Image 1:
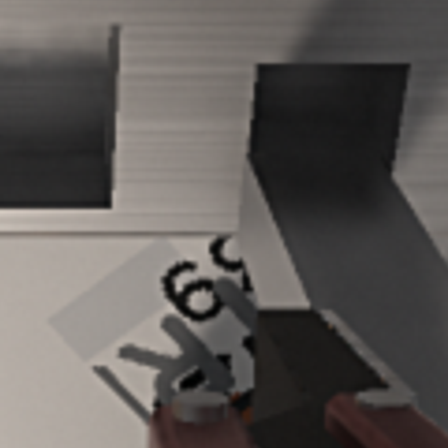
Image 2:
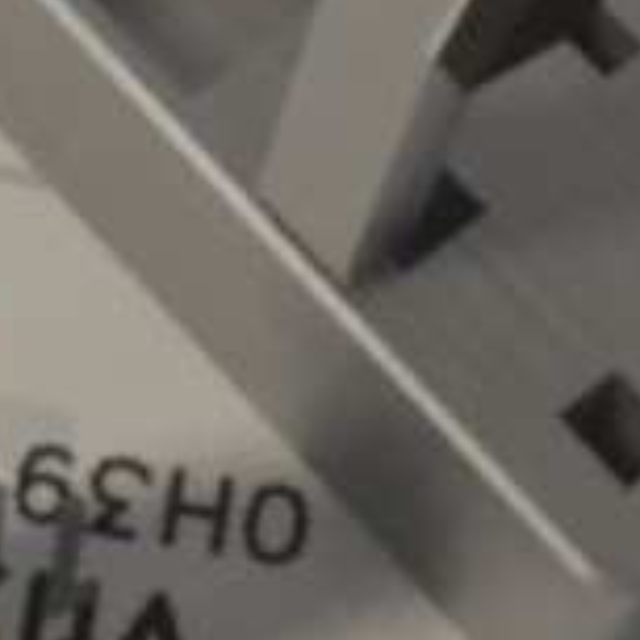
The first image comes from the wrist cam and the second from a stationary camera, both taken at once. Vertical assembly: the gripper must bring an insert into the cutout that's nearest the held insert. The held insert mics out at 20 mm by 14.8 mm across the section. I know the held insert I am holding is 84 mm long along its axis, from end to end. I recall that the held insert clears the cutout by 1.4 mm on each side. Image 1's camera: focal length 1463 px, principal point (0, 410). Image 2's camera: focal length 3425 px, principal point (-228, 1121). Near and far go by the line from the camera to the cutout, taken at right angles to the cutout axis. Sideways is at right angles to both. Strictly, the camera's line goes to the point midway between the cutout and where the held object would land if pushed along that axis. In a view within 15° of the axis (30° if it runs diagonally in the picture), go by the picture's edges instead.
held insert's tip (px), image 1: (305, 197)
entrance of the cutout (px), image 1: (326, 120)
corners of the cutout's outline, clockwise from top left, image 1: (256, 64), (410, 64), (392, 173), (245, 173)
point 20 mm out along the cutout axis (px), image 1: (352, 176)
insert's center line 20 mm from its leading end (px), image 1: (332, 253)
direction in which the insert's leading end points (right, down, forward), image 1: [-0.02, -0.53, 0.85]
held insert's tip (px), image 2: (334, 210)
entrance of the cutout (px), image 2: (396, 191)
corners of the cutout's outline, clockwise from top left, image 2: (304, 171), (390, 107), (489, 211), (402, 275)
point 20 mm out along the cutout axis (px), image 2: (421, 120)
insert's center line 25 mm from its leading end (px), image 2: (369, 119)
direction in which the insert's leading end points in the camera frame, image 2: [-0.04, 0.27, 0.96]
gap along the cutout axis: 3.3 mm
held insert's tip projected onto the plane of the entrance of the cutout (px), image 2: (331, 221)
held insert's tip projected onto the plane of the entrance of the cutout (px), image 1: (301, 187)
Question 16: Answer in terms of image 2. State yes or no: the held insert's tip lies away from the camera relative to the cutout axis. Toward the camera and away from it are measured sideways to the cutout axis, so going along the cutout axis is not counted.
no
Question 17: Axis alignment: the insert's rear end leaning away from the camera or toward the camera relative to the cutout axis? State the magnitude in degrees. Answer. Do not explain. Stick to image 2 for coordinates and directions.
1.1° away
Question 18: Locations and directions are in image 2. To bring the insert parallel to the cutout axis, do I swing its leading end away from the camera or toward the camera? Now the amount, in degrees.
1.1° away
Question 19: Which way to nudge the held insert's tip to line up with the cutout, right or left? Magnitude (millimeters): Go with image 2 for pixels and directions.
8.0 mm right
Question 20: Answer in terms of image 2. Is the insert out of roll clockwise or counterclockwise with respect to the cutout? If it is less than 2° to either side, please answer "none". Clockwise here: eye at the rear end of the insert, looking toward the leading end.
none
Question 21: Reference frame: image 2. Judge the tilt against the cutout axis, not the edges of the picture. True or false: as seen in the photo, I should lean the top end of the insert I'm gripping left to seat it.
True
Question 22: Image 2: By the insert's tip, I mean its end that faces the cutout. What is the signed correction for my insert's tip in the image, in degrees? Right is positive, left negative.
2.0°
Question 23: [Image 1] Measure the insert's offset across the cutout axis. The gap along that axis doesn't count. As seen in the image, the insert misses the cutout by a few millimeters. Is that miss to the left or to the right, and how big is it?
To the left, 7.3 mm
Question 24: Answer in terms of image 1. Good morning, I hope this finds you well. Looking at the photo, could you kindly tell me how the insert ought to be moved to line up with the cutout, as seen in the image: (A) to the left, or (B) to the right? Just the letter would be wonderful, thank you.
B
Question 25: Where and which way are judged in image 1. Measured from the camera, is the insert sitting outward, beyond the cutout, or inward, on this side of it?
Outward
